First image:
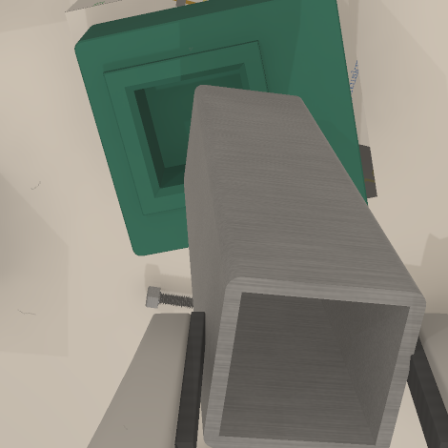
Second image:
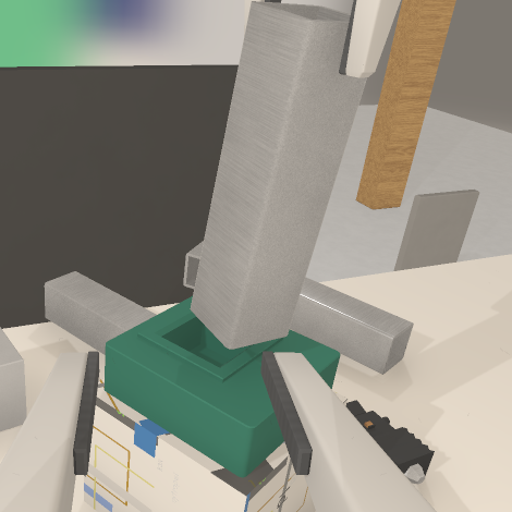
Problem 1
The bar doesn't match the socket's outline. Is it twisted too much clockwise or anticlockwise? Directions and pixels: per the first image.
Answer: clockwise
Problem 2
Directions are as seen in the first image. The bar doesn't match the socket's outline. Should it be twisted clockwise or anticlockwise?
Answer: anticlockwise
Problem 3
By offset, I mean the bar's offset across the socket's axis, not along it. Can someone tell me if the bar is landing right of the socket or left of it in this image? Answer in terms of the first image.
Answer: It's landing right of it.
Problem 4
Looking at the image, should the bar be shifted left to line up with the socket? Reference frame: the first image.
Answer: Yes
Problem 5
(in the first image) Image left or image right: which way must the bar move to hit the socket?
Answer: Image left
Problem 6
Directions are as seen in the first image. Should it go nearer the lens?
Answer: No
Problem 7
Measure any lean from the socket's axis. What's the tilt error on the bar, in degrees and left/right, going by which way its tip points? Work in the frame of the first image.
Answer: 5° left
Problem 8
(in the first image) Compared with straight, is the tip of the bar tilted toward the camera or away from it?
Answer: The tip is tilted 2° away from the camera.
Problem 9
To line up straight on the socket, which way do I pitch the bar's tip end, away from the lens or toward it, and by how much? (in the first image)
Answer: Toward the lens, 2°
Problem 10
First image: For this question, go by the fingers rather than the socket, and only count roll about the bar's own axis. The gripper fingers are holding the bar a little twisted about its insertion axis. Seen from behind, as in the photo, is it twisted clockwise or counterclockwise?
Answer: Clockwise
